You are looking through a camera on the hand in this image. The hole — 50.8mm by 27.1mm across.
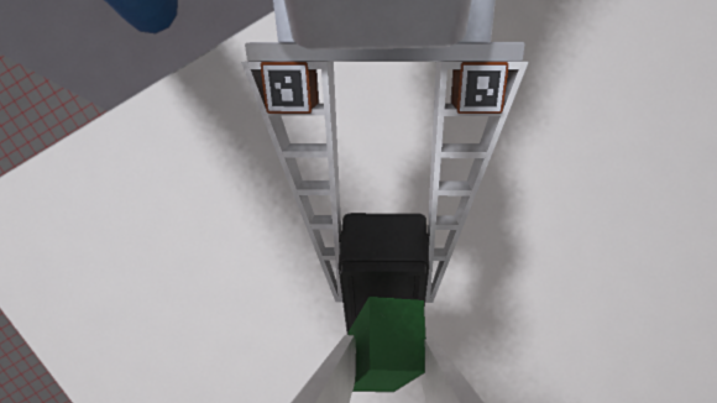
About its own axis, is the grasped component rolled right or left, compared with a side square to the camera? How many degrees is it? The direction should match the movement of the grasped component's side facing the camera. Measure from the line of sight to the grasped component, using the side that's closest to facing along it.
right, 14.7°
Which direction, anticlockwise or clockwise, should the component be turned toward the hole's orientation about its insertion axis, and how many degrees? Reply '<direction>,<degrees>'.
anticlockwise,14.6
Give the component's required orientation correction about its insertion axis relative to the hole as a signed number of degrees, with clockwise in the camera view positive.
-14.6°
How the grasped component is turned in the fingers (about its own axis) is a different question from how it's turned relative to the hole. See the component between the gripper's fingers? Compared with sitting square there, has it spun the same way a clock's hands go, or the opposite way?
It has spun the same way as a clock's hands, by 14.9°.
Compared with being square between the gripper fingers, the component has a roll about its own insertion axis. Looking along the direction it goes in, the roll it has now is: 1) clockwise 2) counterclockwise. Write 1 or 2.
1
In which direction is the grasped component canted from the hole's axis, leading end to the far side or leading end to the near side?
near side
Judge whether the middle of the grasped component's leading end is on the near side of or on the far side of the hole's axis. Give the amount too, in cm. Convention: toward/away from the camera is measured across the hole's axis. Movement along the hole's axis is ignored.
near side, 1.4 cm
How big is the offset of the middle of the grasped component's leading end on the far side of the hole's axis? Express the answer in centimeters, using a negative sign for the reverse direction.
-1.4
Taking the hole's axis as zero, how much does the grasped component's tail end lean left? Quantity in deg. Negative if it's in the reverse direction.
-2.2
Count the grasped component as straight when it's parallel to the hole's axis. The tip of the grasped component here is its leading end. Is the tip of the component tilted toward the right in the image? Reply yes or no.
no
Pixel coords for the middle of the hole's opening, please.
[383, 314]
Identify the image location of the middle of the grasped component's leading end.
[382, 317]
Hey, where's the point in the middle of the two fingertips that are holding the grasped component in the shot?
[388, 355]
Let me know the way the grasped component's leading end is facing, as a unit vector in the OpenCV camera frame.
[-0.02, -0.94, 0.35]
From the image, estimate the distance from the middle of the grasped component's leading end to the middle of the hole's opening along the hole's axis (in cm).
1.2 cm
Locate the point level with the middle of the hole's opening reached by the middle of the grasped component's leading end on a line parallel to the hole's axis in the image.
[382, 295]
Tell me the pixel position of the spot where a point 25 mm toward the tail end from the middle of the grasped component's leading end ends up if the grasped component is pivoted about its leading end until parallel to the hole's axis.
[381, 369]
